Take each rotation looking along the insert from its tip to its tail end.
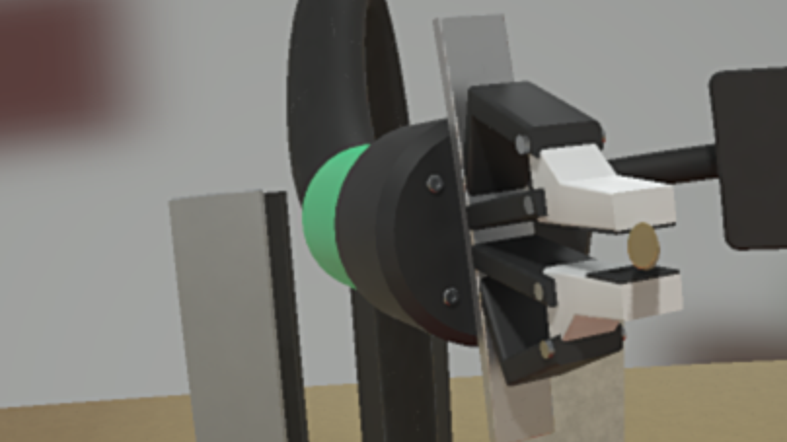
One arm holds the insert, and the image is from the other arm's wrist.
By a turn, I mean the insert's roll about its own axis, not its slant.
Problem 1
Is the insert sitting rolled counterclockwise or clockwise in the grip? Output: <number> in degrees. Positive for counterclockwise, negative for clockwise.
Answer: -7.6
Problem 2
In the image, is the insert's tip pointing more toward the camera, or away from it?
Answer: Toward
